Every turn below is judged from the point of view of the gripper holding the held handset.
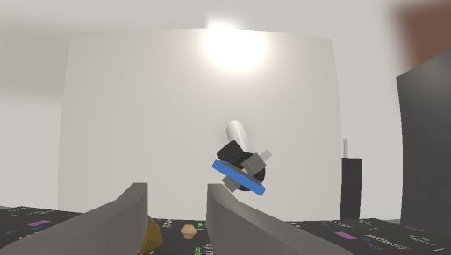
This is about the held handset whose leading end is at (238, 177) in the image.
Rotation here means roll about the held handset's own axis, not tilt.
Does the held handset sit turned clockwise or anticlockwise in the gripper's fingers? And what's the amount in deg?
clockwise, 22 degrees
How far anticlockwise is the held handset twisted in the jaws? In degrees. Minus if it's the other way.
-22
